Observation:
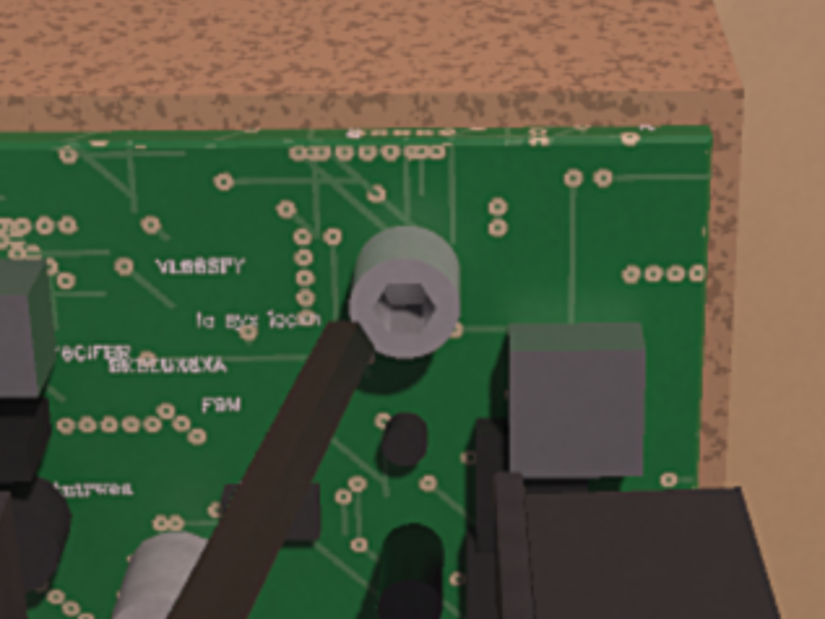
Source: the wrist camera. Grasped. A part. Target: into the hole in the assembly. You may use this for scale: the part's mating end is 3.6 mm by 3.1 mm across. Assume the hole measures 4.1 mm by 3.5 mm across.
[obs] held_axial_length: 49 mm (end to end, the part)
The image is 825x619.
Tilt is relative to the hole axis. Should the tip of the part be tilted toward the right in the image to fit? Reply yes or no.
no
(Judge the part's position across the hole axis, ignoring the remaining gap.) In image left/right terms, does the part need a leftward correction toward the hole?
No
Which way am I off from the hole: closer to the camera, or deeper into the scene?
Closer to the camera.
